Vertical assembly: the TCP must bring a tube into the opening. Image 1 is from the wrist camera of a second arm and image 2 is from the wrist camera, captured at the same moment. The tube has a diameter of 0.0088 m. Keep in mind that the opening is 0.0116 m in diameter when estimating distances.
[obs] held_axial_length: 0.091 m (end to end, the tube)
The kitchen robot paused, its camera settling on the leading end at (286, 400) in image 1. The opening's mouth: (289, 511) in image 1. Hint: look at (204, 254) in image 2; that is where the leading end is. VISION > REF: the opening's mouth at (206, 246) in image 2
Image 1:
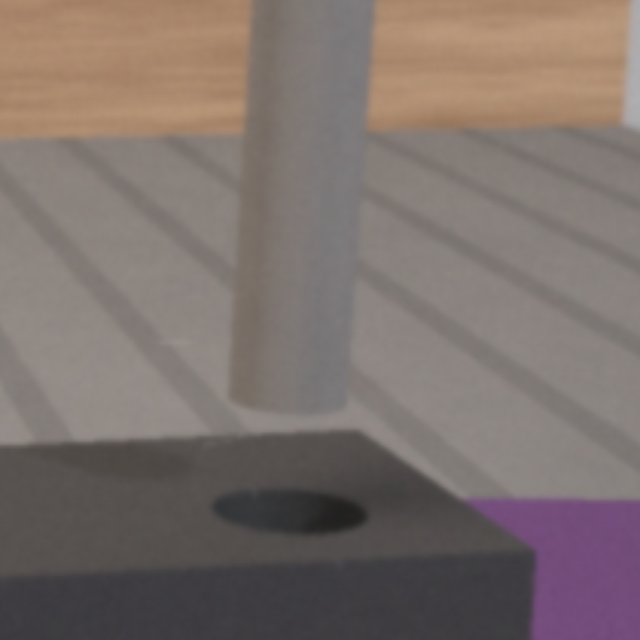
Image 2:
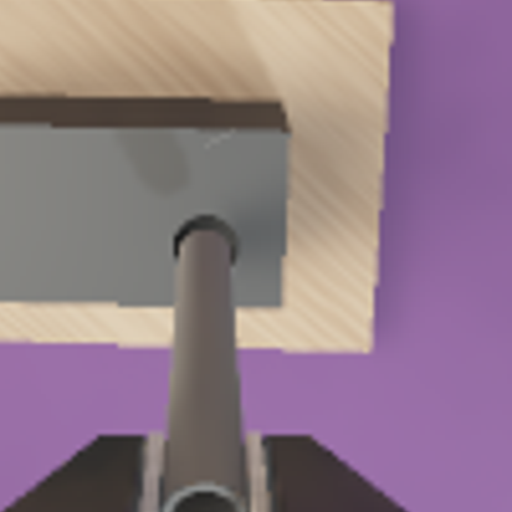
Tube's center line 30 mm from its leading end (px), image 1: (312, 7)
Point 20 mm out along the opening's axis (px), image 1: (299, 255)
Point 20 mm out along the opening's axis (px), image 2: (202, 281)
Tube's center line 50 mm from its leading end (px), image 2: (204, 364)
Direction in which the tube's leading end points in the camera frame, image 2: [0.00, -0.37, 0.93]
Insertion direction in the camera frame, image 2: [0.03, -0.37, 0.93]
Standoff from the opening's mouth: 8.5 mm
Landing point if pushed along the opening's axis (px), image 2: (206, 240)
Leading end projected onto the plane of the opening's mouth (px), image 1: (282, 506)

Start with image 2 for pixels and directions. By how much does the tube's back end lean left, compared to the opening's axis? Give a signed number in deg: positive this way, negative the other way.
-2

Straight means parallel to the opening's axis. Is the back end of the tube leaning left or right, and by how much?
Right, 2°

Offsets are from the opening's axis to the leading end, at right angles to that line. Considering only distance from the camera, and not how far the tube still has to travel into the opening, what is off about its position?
It is too close to the camera

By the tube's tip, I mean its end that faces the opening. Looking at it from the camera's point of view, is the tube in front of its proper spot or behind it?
front

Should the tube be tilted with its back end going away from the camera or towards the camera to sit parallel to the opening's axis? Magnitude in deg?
0°

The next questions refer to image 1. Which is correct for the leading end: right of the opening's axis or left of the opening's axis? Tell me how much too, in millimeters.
Left, 0.5 mm
